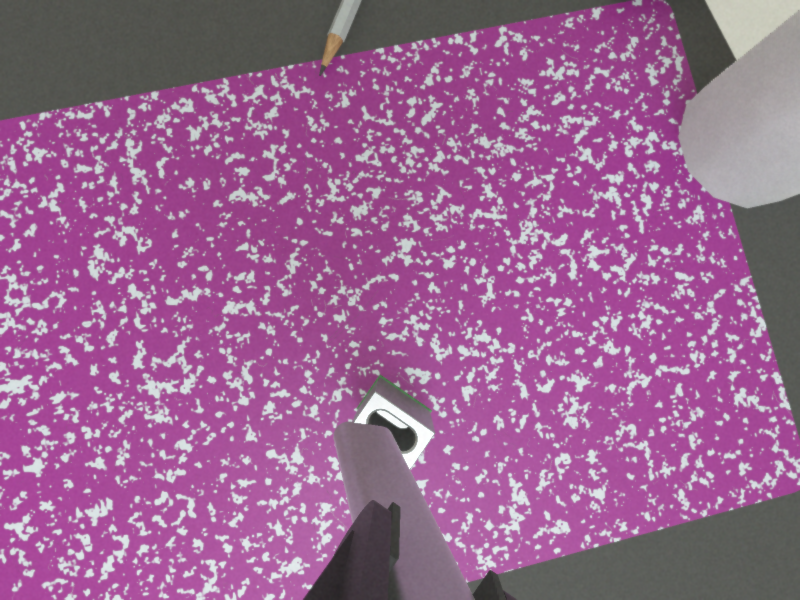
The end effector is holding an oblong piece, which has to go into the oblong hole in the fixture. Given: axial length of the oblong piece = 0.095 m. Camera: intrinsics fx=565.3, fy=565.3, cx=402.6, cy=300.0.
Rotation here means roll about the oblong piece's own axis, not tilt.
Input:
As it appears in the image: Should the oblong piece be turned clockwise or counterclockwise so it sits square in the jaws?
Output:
Clockwise
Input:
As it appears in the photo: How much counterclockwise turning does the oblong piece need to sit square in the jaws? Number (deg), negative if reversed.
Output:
-23
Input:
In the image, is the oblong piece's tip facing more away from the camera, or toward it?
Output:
Away
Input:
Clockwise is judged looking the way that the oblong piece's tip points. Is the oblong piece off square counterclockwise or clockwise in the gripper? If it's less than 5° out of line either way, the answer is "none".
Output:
Counterclockwise
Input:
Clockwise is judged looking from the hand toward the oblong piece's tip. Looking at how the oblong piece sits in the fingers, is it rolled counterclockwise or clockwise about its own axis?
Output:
Counterclockwise
